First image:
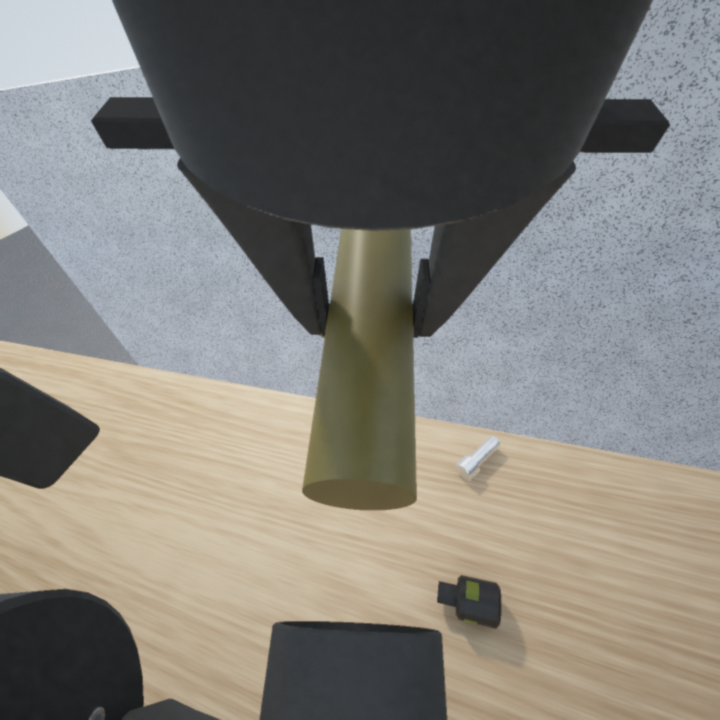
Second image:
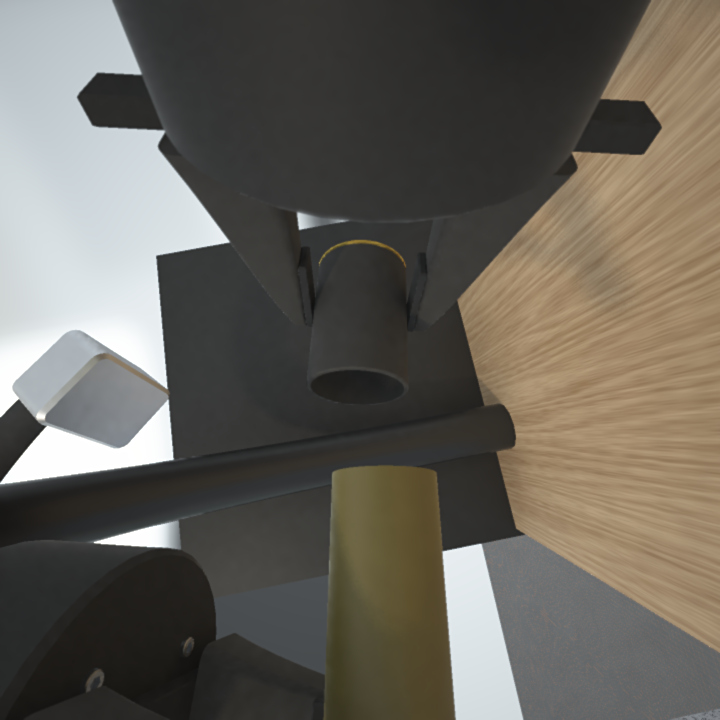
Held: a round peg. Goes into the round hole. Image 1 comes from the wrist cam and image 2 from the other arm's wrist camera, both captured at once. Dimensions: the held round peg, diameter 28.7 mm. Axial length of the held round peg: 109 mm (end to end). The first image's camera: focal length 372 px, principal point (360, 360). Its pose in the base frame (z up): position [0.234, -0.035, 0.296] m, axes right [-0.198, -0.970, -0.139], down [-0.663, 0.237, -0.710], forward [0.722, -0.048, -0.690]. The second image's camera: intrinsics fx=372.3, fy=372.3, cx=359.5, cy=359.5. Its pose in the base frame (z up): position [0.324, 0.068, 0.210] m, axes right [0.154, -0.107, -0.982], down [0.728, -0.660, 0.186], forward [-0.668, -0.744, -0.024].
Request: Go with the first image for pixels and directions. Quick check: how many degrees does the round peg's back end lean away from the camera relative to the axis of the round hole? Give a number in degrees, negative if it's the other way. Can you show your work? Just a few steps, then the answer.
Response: If it were straight, the round peg would be seen about 103° from end-on
It's seen about 104° from end-on
Its back end leans 104 - 103 = 1° further from the camera, so its tip points nearer to the camera
=> 1
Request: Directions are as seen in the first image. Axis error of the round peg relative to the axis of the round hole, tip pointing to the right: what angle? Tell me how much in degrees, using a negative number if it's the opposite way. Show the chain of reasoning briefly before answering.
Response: Tip at (359, 496)
50 mm back along its center line: (369, 338)
If it were straight, that would be at (365, 336)
The difference has a component of 3.5 px to the right
At about 3.08 px/mm, that's 3.5 / 3.08 = 1.1 mm
Its back end leans asin(1.1 / 50) = 1° that way, so its tip points to the left
=> -1
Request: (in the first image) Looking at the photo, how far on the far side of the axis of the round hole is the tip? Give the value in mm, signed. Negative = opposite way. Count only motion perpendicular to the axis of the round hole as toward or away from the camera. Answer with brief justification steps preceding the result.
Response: The first image: tip at (359, 496), round hole at (356, 626)
The second image: tip at (383, 474), round hole at (357, 389)
Let g be the gap along the axis, d the offset away from the first image's camera, and s the offset to the right in the first image
s ≈ -0.6 mm
In the first image it looks 26.3 mm out along the axis: 1.0 g + 0.05 d = 26.3
In the second image it looks 8.4 mm across the axis (right is positive): 0.97 d + 0.24 s = 8.4
Solving: g = 25.9 mm, d = 8.8 mm
=> 8.8
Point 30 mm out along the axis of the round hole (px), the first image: (362, 470)
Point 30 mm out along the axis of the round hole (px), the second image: (353, 489)
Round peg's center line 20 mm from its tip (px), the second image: (385, 555)
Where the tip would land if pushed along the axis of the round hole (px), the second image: (384, 387)
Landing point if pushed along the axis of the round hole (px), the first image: (353, 623)
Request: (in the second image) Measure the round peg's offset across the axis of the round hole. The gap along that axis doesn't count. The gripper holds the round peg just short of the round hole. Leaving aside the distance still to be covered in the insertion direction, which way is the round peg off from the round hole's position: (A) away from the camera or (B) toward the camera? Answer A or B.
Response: B
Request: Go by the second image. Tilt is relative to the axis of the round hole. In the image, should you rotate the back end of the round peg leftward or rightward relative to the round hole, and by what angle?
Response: Leftward, 2°
